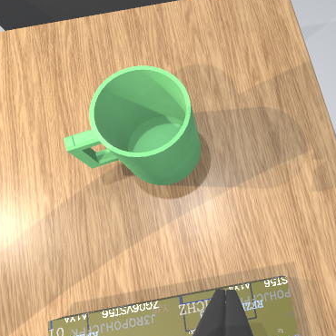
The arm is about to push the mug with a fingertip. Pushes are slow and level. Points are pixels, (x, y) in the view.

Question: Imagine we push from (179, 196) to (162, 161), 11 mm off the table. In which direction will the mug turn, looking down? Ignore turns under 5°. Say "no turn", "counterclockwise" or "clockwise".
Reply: no turn
